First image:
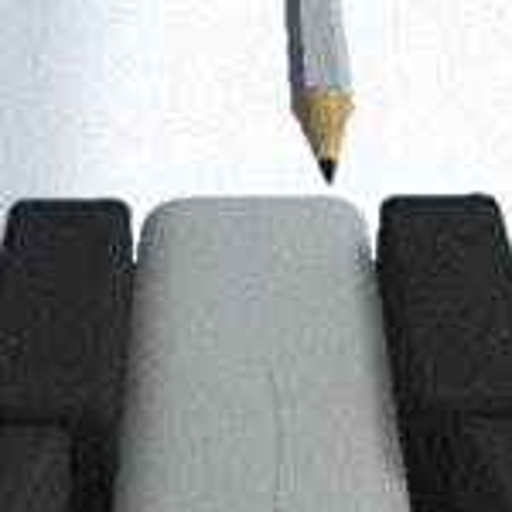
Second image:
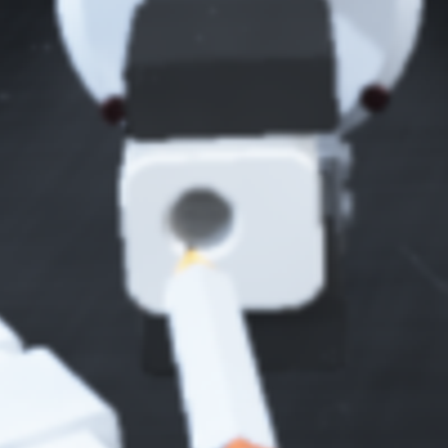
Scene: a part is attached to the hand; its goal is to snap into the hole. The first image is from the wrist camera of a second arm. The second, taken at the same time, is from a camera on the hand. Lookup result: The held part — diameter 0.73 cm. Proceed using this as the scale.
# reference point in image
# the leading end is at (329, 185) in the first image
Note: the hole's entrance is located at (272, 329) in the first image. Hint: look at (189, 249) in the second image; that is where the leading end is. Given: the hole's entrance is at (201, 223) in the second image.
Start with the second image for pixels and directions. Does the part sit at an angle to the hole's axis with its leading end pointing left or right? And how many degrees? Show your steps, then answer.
Leading end at (189, 249)
30 mm back along its center line: (217, 373)
If it were straight, that would be at (181, 374)
The difference has a component of 35.4 px right
At about 10.87 px/mm, that's 35.4 / 10.87 = 3.3 mm
Its rear end leans asin(3.3 / 30) = 6° that way, so its leading end points left
So: left, 6°

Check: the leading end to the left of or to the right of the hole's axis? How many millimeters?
left, 1.2 mm

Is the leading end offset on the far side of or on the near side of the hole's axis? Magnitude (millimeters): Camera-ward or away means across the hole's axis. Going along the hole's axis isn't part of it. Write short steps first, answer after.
The second image: leading end at (189, 249), hole at (201, 223)
The first image: leading end at (329, 185), hole at (272, 329)
Let g be the gap along the axis, d the offset away from the second image's camera, and s the offset to the right in the second image
s ≈ -1.2 mm
In the second image it looks 2.8 mm out along the axis: 0.37 g + 0.93 d + 0.01 s = 2.8
In the first image it looks 13.4 mm out along the axis: 0.6 g - 0.06 d + 0.79 s = 13.4
Solving: g = 23.3 mm, d = -6.2 mm
So: near side, 6.2 mm

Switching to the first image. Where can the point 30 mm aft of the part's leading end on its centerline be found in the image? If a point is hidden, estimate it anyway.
(314, 19)

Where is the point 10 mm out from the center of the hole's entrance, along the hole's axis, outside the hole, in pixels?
(269, 260)

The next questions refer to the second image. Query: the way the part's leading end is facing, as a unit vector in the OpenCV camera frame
[-0.14, -0.31, 0.94]

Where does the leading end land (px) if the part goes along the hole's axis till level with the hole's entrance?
(194, 172)

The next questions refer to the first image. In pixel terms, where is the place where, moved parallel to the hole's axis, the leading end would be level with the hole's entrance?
(345, 333)
